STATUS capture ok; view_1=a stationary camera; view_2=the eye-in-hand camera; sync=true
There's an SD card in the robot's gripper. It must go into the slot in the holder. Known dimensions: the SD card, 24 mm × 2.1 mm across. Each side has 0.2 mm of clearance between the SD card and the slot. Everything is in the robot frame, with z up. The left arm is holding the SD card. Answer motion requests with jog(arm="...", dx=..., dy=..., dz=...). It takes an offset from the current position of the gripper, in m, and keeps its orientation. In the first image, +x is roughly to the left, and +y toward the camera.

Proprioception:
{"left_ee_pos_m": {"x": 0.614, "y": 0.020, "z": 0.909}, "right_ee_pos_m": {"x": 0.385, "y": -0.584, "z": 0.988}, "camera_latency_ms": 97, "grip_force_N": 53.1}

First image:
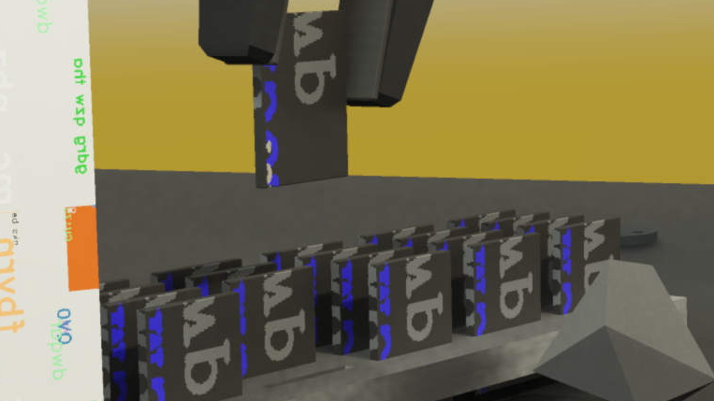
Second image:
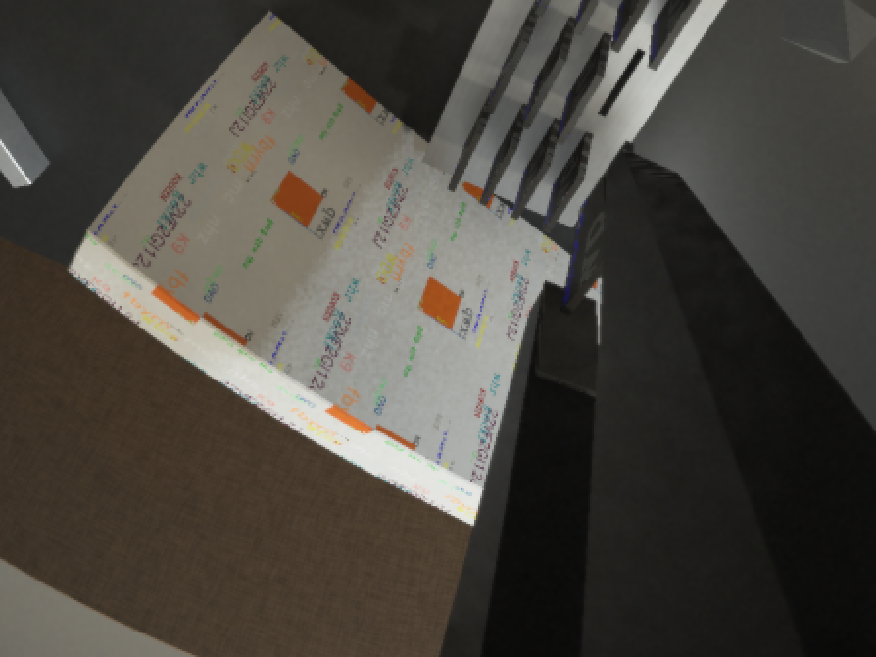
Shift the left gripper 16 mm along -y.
jog(arm="left", dx=0.000, dy=-0.016, dz=0.000)
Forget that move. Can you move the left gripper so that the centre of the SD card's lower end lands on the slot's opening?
jog(arm="left", dx=0.000, dy=0.000, dz=-0.038)
